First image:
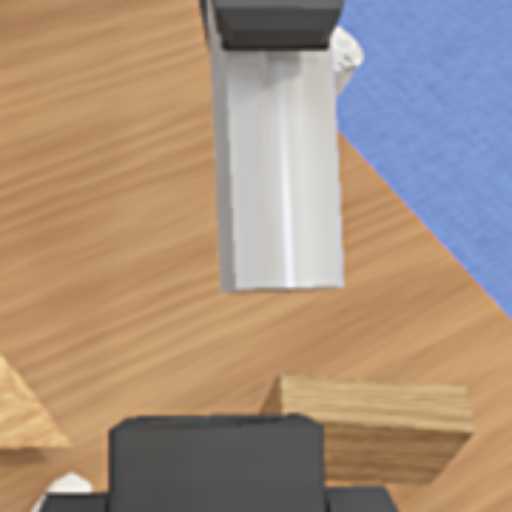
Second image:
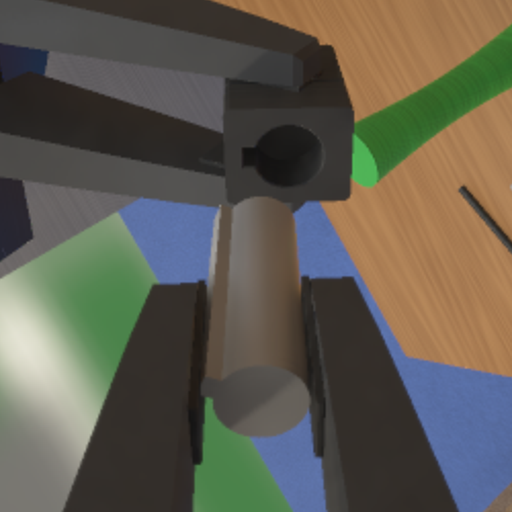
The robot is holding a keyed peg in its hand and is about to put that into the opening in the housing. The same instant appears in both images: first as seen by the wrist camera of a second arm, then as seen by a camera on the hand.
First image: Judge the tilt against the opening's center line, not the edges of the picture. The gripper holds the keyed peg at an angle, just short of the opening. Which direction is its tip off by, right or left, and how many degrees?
Right, 2 degrees

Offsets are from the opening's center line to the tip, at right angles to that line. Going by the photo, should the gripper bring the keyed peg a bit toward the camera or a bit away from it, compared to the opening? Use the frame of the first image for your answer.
A bit away from the camera, 6 mm.

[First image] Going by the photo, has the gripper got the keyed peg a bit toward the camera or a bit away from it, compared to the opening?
A bit toward the camera, 6 mm.

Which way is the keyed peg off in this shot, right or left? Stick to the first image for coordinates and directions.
It's off to the right.
